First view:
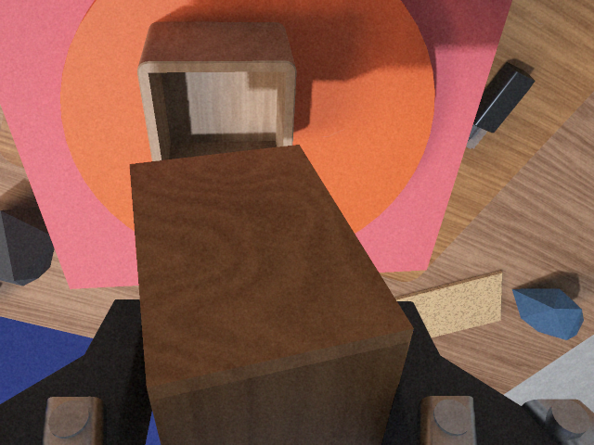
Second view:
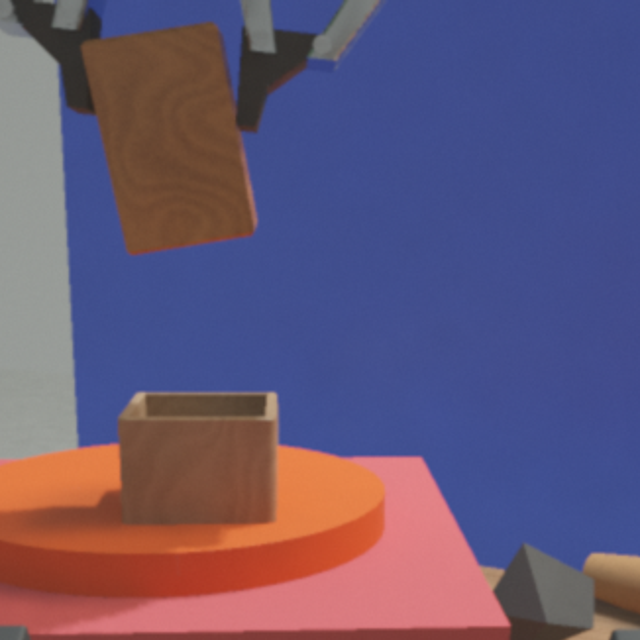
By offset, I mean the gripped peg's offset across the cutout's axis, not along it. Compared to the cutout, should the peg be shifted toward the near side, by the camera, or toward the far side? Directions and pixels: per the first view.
Toward the far side, 6 mm.
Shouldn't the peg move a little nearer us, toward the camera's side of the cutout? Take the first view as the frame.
No
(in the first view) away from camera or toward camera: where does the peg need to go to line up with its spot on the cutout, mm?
away from camera, 6 mm
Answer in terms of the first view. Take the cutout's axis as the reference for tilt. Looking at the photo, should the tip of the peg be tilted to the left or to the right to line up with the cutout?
To the right.
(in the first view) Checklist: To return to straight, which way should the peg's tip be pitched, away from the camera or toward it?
The tip should be pitched 4° toward the camera.
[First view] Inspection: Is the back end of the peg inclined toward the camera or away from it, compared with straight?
The back end is inclined 4° toward the camera.
